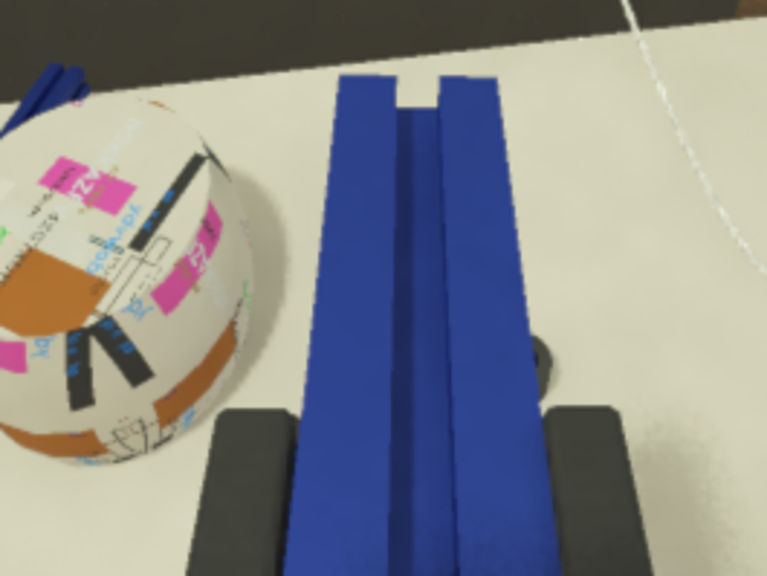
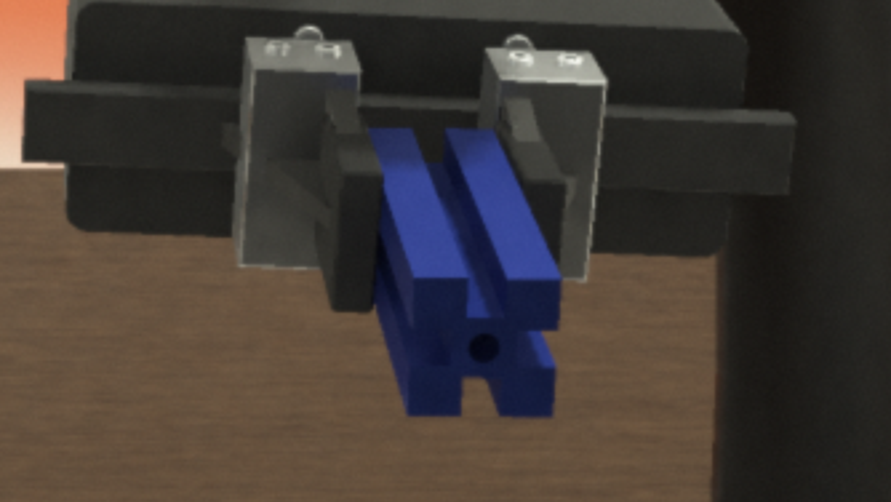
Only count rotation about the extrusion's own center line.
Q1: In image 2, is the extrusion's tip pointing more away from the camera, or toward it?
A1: Toward
